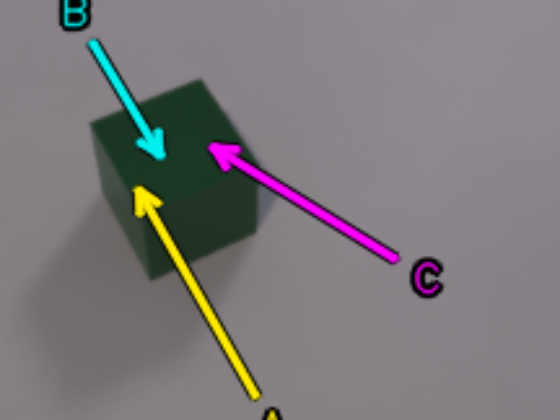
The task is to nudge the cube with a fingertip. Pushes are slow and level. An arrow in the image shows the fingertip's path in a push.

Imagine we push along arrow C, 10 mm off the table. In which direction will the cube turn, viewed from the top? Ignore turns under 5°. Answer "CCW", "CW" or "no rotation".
CCW

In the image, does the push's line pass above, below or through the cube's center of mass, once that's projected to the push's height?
Above it

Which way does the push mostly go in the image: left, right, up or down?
left
